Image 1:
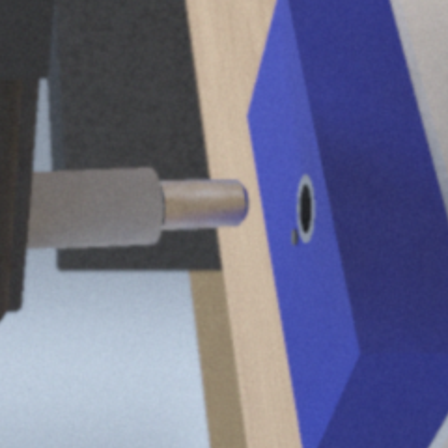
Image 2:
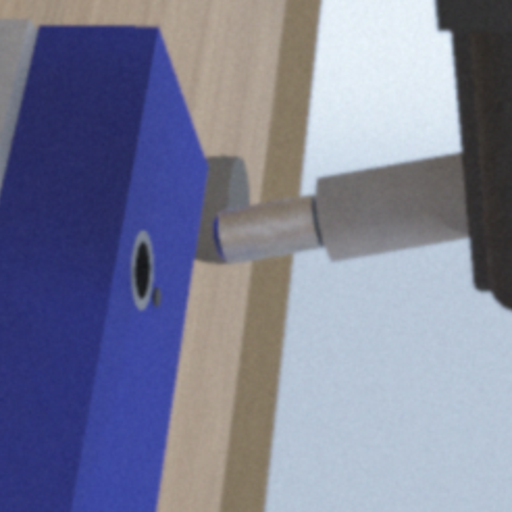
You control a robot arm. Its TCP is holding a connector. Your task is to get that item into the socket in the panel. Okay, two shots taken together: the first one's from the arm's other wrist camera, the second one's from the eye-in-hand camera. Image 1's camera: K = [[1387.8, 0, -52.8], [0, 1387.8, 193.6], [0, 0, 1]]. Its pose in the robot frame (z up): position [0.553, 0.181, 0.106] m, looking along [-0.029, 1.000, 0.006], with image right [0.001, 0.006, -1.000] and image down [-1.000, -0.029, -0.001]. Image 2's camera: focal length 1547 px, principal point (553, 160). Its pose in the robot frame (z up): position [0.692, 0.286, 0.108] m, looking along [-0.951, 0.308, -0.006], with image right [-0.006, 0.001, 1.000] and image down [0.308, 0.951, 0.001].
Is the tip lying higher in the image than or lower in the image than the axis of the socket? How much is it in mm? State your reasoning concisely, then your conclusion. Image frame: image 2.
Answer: Tip at (218, 238), socket at (142, 270)
Gap along the axis ≈ 8.2 mm
Pushed straight in, it lands at (136, 238)
Its miss has a component of 31.6 px toward the top of the picture
Scale that way ≈ 9.94 px/mm
Offset = 31.6 / 9.94 = 3.2 mm
Answer: 3.2 mm higher
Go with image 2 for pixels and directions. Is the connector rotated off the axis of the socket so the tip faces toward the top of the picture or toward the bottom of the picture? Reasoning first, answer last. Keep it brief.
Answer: Tip at (218, 238)
20 mm back along its center line: (414, 203)
If it were straight, that would be at (418, 238)
The difference has a component of 34.9 px toward the top of the picture
At about 10.01 px/mm, that's 34.9 / 10.01 = 3.5 mm
Its rear end leans asin(3.5 / 20) = 10° that way, so its tip points toward the bottom of the picture
Answer: down
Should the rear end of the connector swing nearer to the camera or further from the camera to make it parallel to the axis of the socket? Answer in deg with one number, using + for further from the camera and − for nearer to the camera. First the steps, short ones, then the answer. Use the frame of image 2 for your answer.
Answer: If it were straight, the connector would be seen about 77° from end-on
It's seen about 76° from end-on
Its rear end leans 77 - 76 = 1° nearer to the camera, so its tip points further from the camera
Answer: 1
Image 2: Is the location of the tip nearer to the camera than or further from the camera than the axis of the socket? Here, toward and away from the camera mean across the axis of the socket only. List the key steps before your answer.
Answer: Image 2: tip at (218, 238), socket at (142, 270)
Image 1: tip at (242, 202), socket at (306, 208)
Let g be the gap along the axis, d the offset away from image 2's camera, and s the offset downward in image 2
s ≈ -3.2 mm
In image 2 it looks 7.3 mm out along the axis: 0.97 g + 0.26 d = 7.3
In image 1 it looks -0.7 mm across the axis (down is positive): 0.92 d - 0.4 s = -0.7
Solving: g = 8.1 mm, d = -2.2 mm
Answer: nearer
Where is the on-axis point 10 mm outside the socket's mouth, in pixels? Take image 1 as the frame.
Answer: (220, 208)
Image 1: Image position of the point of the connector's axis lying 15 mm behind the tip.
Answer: (116, 207)
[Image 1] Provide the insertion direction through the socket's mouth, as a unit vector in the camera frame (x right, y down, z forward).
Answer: [1.00, 0.00, -0.01]
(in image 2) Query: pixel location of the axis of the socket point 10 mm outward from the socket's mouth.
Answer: (240, 270)
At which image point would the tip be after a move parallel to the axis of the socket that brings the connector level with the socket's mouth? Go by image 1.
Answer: (314, 202)
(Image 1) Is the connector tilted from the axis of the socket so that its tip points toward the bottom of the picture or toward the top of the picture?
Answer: up
